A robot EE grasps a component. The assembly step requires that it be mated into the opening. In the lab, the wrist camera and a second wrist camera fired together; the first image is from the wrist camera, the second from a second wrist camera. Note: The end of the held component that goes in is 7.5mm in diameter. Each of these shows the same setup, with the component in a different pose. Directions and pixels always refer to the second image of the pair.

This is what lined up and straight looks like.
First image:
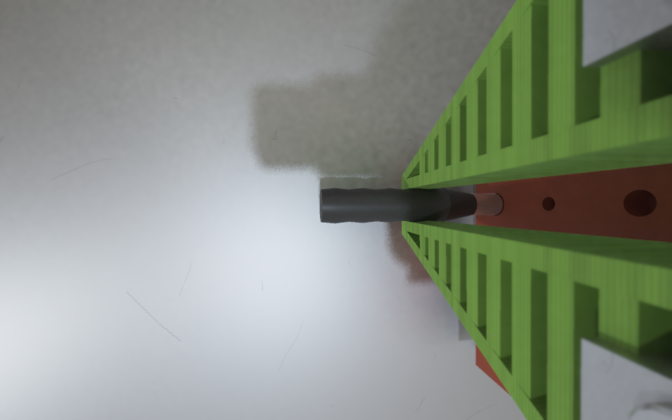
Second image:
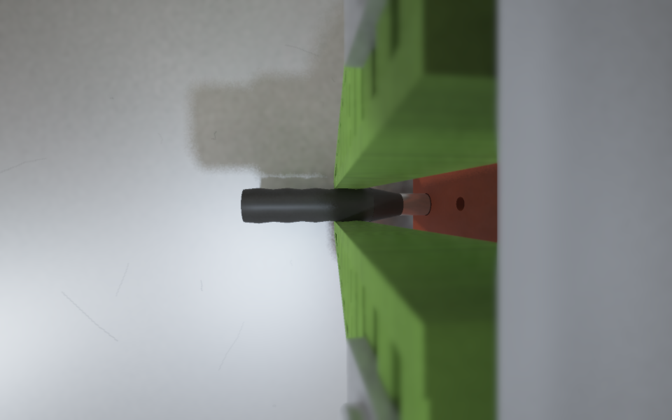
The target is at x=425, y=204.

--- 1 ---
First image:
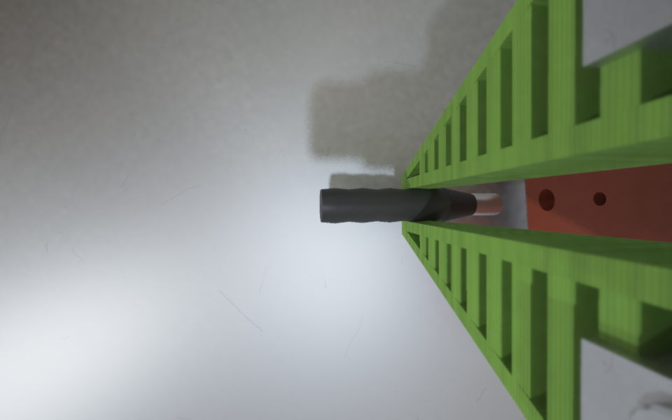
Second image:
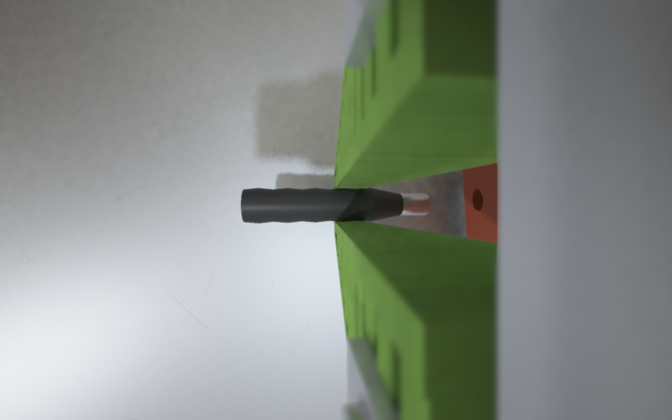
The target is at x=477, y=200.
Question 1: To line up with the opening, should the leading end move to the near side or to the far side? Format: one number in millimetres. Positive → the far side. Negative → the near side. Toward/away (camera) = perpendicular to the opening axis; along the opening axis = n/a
1.8
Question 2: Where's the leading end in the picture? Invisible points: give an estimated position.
x=425, y=204
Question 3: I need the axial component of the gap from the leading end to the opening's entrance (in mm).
18.7

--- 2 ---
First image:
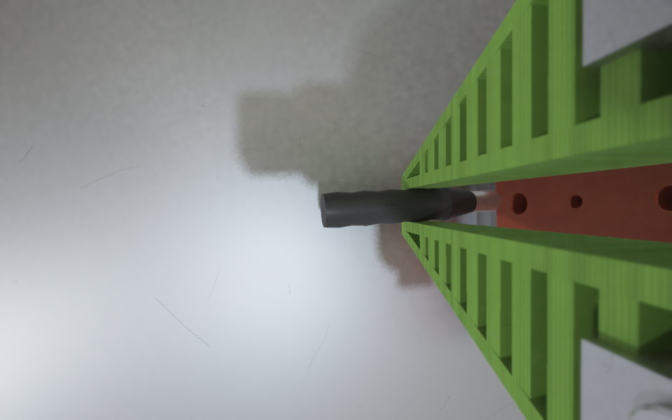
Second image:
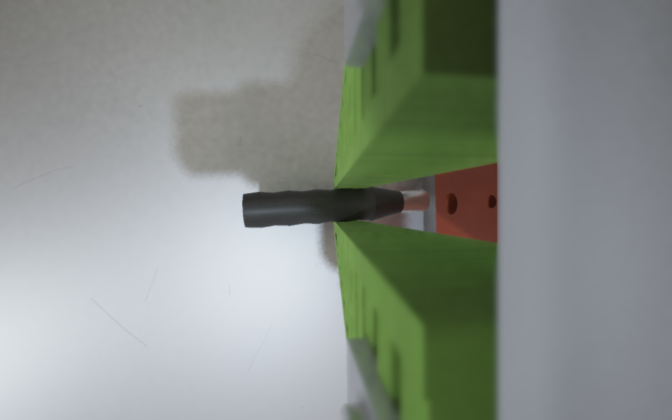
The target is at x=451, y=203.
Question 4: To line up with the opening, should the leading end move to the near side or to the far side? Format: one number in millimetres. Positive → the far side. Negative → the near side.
0.3
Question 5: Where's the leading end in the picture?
x=424, y=200
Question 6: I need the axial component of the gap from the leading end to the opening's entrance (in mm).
10.5

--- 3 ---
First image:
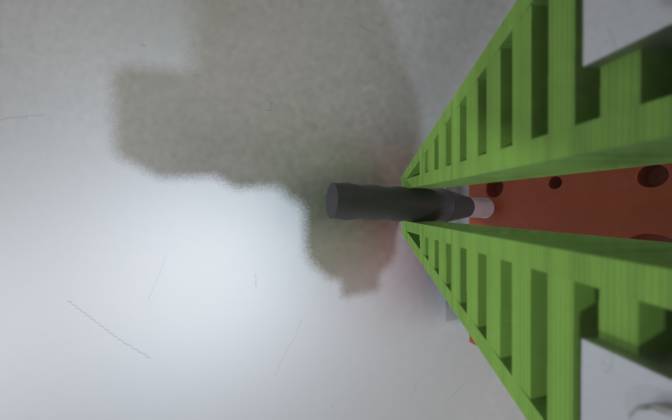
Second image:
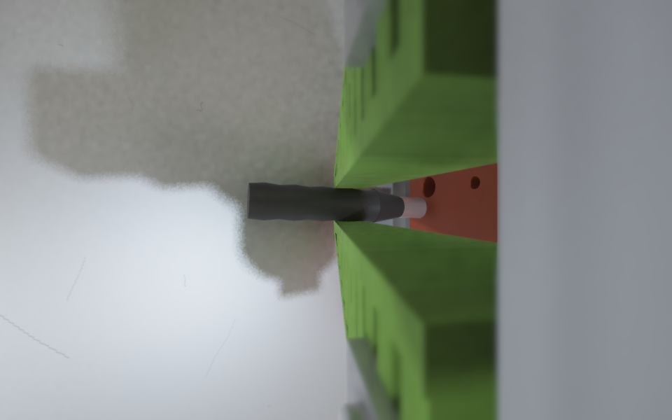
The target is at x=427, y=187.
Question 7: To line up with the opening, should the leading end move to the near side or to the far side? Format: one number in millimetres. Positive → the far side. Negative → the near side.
-0.8
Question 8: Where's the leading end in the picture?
x=420, y=208
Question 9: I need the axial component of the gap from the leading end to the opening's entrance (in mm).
2.7
